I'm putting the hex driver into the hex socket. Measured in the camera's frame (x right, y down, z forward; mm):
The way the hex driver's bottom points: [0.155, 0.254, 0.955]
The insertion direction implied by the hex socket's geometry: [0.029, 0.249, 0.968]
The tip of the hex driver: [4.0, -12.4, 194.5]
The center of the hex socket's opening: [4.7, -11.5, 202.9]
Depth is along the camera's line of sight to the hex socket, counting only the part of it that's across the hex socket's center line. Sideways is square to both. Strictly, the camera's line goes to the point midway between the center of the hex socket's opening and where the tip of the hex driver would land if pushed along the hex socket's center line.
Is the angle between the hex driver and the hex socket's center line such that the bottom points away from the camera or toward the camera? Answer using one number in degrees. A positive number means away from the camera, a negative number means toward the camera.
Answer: -1
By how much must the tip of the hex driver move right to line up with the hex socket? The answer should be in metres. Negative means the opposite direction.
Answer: 0.0005
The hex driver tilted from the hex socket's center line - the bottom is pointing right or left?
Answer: Right
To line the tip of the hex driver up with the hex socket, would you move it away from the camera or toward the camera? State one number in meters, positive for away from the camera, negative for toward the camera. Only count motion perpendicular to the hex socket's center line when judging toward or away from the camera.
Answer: 0.0012
